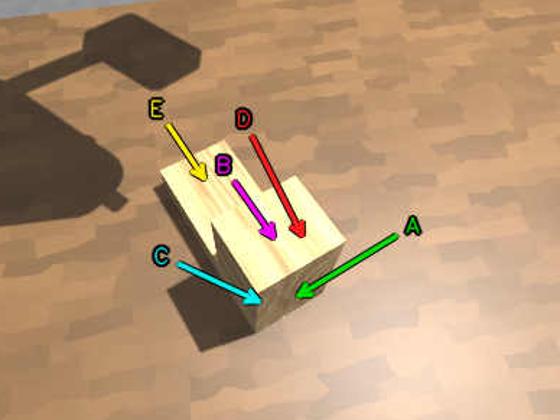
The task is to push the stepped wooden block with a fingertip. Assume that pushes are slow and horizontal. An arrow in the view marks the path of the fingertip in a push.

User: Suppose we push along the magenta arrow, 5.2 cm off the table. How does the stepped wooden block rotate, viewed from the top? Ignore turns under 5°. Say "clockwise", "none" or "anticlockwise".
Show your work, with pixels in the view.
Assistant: The push goes from (234, 182) to (273, 237).
In the view, it goes mostly down.
The center of mass is at (255, 241). Projected to the push's height, it's at (255, 214).
The push's line passes through the center of mass.
Pushing down, through the center of mass, slides it with almost no turn.
Answer: none
